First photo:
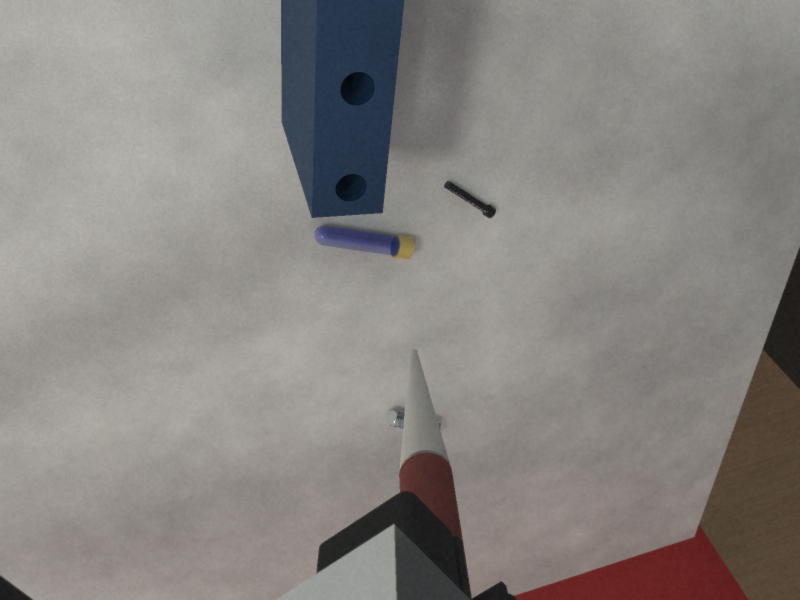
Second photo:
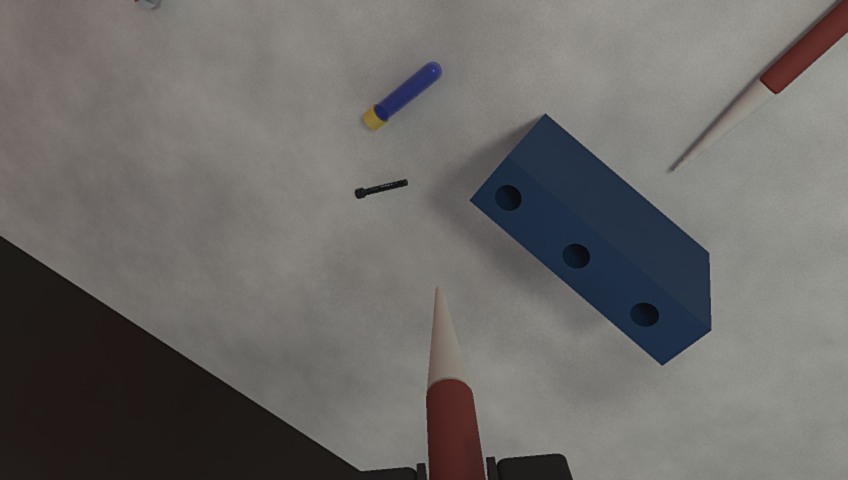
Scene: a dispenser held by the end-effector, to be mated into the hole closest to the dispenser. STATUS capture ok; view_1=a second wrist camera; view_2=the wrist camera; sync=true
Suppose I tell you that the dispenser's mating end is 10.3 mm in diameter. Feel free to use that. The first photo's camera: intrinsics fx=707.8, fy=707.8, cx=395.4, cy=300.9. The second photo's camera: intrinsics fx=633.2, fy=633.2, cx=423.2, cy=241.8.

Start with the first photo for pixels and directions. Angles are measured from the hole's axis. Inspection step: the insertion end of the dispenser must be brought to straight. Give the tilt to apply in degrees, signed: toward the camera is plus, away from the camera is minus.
22°
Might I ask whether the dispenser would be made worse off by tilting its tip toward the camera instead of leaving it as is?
No
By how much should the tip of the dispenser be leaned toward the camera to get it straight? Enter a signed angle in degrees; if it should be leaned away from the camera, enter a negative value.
22°
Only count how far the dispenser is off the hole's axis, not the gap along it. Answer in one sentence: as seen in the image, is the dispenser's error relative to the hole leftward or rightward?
Its error is leftward.
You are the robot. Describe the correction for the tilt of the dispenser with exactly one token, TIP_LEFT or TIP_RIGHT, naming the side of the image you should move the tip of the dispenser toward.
TIP_LEFT
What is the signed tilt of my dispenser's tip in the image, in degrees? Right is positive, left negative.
7°
